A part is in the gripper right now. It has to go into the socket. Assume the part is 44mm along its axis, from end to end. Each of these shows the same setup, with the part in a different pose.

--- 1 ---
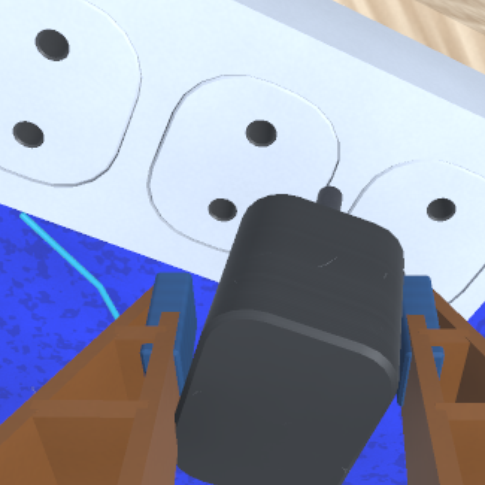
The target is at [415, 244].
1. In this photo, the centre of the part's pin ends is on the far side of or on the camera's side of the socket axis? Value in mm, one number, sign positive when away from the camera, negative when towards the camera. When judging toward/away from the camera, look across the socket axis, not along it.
-10.9
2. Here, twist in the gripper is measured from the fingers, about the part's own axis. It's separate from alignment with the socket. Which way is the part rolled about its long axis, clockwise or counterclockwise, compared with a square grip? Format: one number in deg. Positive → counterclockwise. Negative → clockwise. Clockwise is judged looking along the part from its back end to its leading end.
-17
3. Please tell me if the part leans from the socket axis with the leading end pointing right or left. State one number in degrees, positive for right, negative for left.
+5
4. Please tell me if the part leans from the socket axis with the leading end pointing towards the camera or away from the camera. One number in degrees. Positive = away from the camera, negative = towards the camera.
+4
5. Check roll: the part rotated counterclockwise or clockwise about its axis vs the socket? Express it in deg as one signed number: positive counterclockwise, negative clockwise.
+8

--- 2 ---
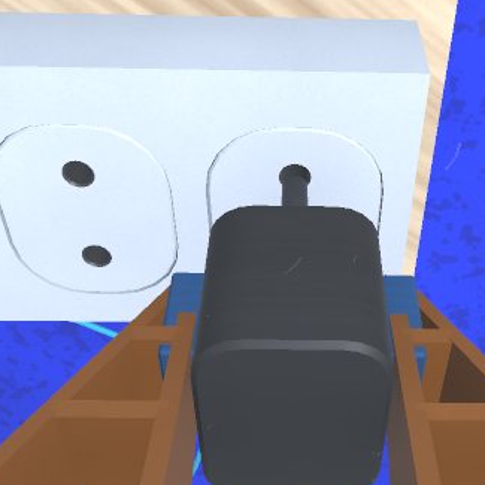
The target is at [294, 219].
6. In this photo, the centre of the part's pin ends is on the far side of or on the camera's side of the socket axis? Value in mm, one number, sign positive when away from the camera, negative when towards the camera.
0.0
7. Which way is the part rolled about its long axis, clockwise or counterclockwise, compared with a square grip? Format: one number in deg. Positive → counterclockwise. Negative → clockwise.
0
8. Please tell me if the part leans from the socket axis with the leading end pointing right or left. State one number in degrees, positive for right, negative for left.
0
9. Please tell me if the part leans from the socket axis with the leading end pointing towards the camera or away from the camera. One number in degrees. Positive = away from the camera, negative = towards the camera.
0
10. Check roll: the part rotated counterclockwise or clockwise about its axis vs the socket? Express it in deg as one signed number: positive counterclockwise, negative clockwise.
0

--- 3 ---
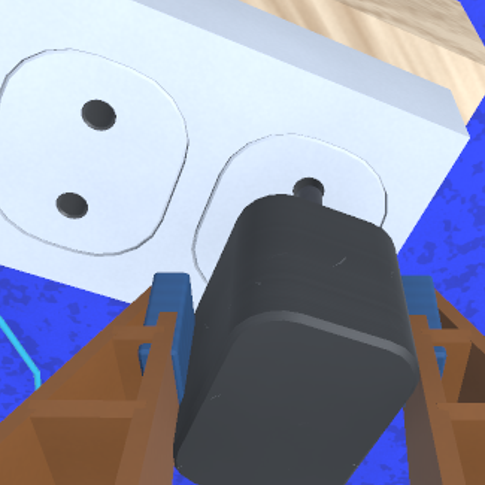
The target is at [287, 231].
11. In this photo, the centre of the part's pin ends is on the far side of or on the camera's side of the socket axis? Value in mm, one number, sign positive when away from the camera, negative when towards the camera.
-0.2
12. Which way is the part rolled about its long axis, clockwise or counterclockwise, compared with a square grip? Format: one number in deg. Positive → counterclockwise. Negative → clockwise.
-22
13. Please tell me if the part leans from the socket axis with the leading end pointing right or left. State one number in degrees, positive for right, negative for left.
0
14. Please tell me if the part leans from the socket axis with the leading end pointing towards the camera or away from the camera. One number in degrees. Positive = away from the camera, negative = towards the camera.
0
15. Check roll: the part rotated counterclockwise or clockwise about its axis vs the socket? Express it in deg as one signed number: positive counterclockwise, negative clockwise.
0

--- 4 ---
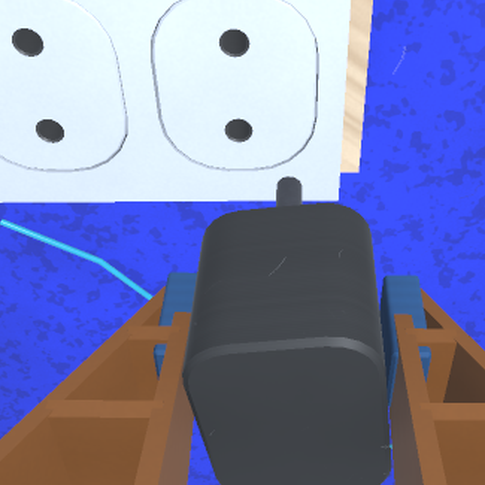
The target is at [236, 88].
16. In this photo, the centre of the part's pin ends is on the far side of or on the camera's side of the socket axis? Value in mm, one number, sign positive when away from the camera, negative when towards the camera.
+12.6
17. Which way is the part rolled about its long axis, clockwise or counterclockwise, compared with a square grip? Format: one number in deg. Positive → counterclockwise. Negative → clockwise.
+7
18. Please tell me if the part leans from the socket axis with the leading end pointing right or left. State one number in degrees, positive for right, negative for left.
+2
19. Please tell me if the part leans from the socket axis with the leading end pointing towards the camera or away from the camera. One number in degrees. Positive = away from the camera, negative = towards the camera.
+1
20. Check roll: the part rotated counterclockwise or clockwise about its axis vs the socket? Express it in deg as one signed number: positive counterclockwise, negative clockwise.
+7

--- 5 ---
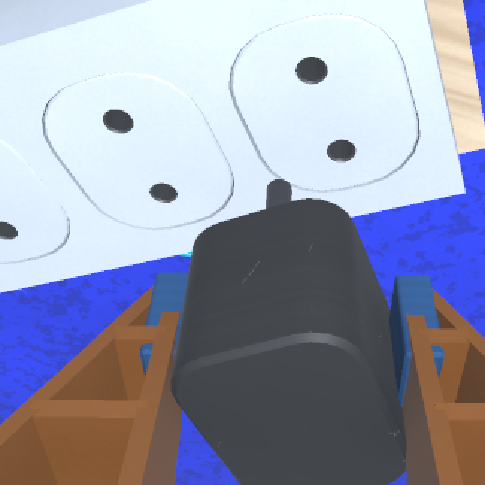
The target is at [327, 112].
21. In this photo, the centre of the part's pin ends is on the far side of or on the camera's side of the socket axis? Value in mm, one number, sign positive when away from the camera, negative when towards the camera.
+12.5
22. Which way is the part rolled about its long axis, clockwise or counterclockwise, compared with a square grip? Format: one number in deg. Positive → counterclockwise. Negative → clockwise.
+21
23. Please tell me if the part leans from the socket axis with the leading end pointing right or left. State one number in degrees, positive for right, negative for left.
-1
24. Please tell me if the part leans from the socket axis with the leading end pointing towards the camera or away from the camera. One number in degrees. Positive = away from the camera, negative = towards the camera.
+7
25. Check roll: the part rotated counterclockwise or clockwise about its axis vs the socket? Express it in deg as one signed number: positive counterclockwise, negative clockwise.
+2

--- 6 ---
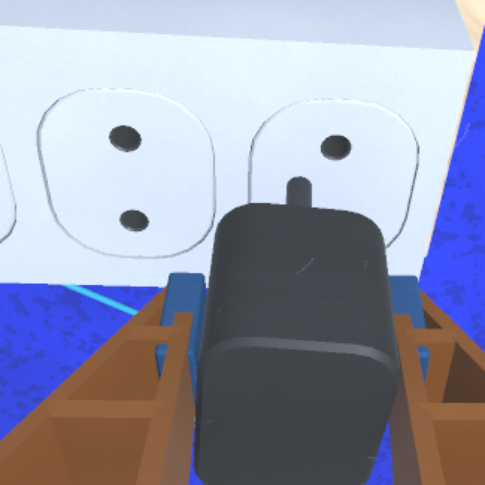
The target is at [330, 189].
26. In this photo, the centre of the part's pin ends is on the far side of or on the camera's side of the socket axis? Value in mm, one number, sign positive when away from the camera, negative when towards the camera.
+0.4
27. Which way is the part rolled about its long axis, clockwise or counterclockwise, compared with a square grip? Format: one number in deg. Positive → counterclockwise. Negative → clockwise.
-6
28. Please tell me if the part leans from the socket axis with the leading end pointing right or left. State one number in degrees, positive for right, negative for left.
+2
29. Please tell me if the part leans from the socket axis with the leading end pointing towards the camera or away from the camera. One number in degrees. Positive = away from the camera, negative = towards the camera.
+1
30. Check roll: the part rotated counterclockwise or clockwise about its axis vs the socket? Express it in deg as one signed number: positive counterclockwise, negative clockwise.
-3

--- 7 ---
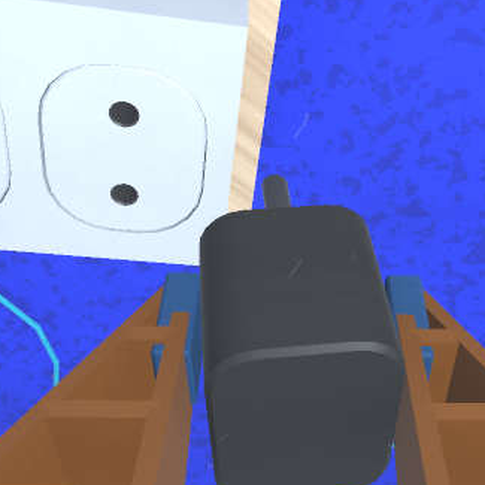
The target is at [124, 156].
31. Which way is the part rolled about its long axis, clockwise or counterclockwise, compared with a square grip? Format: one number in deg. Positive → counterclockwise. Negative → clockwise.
0
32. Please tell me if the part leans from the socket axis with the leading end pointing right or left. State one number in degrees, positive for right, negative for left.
-4
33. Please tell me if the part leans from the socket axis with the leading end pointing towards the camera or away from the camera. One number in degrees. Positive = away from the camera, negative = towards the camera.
0
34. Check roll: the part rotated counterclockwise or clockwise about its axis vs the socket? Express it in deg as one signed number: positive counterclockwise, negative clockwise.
+8

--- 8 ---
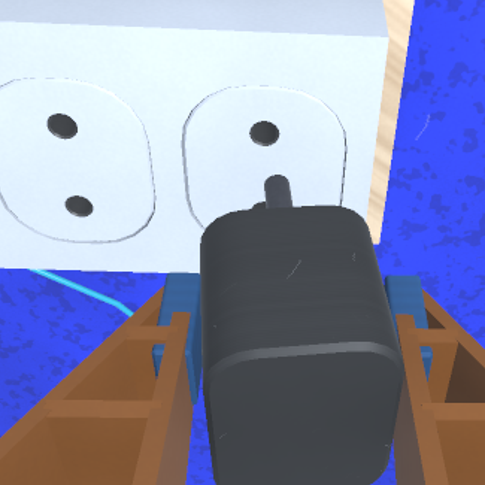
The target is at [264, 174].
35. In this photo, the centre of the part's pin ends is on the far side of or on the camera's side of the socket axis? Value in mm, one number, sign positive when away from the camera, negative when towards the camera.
-1.0
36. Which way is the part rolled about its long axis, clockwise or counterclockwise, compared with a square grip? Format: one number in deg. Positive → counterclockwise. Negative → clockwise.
0
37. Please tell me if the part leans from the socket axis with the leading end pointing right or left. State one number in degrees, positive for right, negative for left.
-6
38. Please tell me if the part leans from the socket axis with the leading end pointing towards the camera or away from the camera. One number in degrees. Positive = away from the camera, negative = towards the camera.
0
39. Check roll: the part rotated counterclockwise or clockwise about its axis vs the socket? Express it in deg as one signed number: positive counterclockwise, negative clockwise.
+1
